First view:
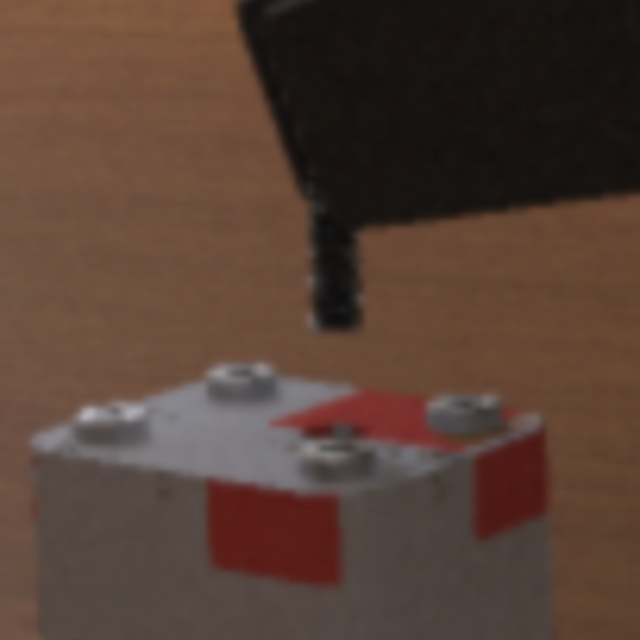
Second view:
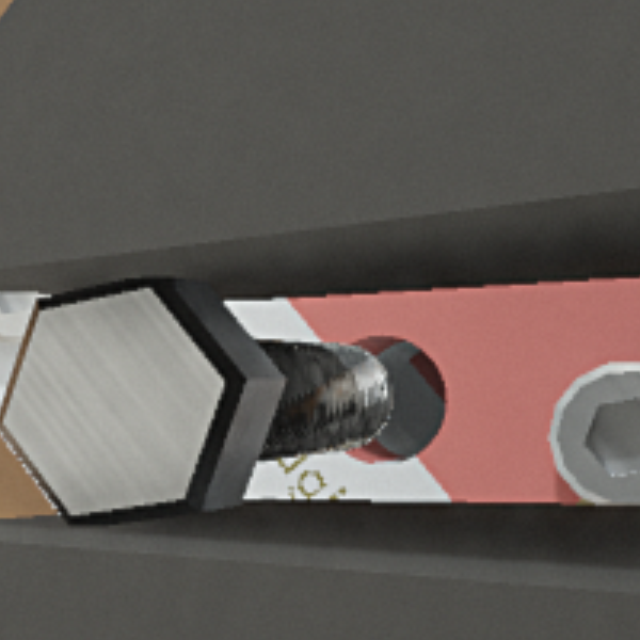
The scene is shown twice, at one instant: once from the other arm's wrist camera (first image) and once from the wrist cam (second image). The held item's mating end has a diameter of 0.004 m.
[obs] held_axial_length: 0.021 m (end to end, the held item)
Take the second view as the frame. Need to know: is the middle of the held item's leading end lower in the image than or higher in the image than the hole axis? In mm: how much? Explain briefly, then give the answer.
Tip at [340, 397], hole at [381, 400]
Gap along the axis ≈ 7.6 mm
Pushed straight in, it lands at [394, 396]
Its miss has a component of 3.7 px toward the top of the picture
Scale that way ≈ 24.82 px/mm
Offset = 3.7 / 24.82 = 0.1 mm
So: 0.1 mm higher

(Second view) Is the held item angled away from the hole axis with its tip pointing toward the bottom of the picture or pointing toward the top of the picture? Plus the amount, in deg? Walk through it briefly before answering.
Tip at [340, 397]
20 mm back along its center line: [130, 402]
If it were straight, that would be at [128, 403]
The difference has a component of 0.7 px toward the top of the picture
At about 37.78 px/mm, that's 0.7 / 37.78 = 0.0 mm
Its rear end leans asin(0.0 / 20) = 0° that way
So: 0°

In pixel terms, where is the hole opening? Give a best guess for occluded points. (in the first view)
[335, 432]

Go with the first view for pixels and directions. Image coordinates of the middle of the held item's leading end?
[337, 328]

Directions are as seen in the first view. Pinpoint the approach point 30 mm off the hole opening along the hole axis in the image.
[319, 24]

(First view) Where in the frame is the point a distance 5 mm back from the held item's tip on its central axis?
[334, 260]

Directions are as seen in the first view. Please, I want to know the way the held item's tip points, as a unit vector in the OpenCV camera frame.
[0.04, 1.00, 0.04]

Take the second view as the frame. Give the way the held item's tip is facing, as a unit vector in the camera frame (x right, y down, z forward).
[0.48, 0.00, 0.88]

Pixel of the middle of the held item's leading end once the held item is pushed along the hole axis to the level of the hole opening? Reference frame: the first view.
[341, 431]
